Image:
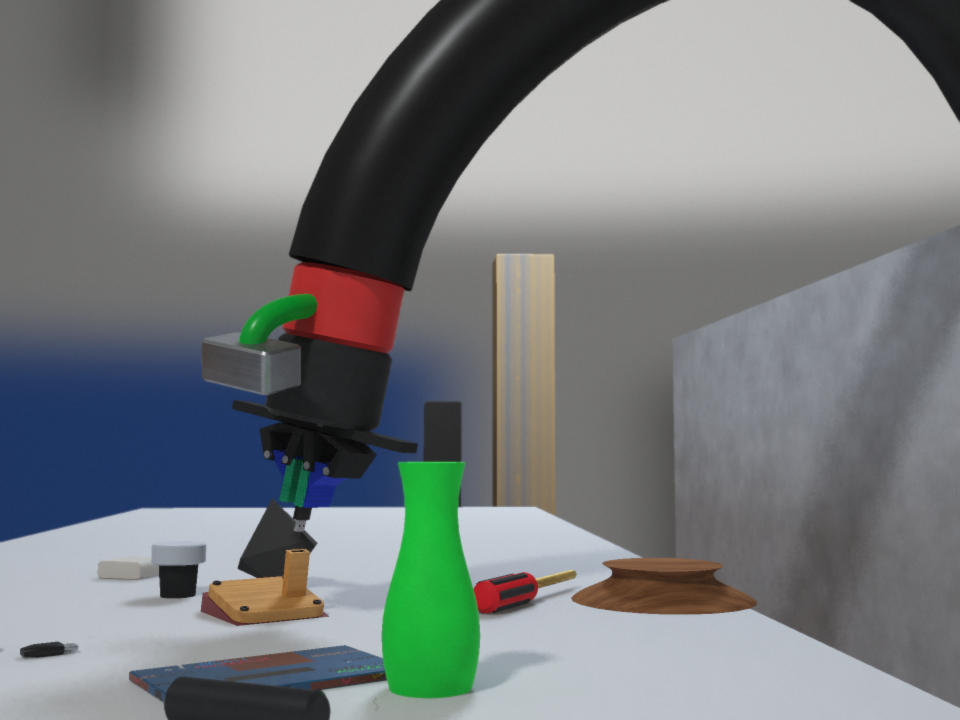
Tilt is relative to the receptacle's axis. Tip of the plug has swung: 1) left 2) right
1
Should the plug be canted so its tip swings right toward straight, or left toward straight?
Right
